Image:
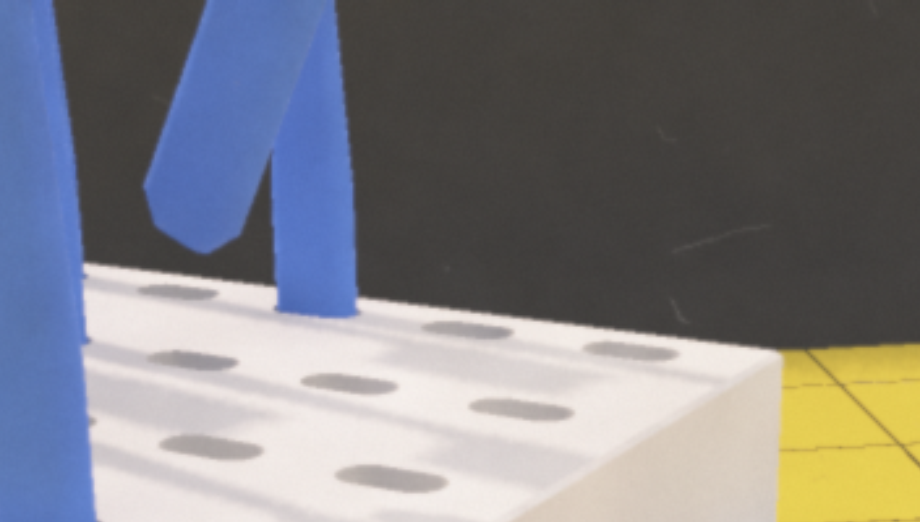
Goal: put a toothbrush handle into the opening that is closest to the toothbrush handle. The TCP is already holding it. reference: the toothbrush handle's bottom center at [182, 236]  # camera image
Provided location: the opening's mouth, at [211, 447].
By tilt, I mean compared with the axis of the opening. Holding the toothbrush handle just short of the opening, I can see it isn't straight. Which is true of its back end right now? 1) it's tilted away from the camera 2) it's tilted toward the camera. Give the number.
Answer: 2
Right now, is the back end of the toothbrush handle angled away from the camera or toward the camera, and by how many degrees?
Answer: Toward the camera, 12 degrees
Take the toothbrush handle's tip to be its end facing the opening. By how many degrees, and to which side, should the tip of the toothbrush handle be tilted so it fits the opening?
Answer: 22° to the right
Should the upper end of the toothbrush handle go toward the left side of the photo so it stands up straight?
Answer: Yes
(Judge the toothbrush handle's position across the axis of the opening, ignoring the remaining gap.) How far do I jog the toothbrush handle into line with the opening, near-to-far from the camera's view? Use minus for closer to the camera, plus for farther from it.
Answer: +5 mm
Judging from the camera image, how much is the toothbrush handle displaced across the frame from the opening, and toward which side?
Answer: 2 mm toward the left
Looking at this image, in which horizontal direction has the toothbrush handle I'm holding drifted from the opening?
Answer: To the left.
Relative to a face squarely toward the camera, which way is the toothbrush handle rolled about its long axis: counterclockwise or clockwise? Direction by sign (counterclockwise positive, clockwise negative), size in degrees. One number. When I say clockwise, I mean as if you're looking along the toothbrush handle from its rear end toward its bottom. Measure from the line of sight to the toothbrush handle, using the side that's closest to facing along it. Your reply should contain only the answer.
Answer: -29
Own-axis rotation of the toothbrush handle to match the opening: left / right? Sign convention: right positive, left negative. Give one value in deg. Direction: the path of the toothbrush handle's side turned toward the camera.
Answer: -2
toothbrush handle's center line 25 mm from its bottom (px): [245, 60]
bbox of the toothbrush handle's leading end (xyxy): [154, 219, 211, 252]
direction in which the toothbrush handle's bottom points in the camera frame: [-0.36, 0.79, 0.50]
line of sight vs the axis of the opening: 73°
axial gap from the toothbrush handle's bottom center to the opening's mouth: 30 mm
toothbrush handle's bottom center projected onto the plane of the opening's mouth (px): [196, 459]
